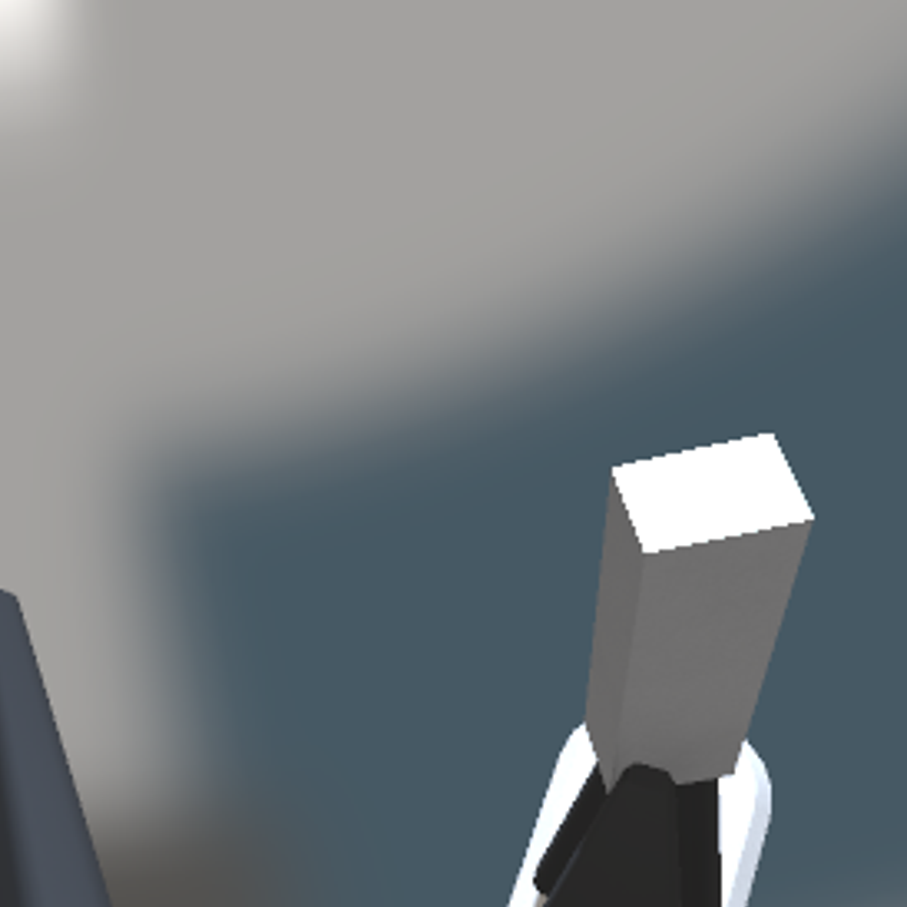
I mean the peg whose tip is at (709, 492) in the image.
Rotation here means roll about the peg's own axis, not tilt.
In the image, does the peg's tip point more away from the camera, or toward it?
toward
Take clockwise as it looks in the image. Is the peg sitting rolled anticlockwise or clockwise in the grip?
anticlockwise
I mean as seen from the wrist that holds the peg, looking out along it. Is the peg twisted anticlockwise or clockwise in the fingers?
clockwise
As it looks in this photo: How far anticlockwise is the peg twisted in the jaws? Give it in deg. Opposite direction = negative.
31
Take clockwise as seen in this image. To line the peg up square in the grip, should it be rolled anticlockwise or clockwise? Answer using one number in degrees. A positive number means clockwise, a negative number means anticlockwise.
31
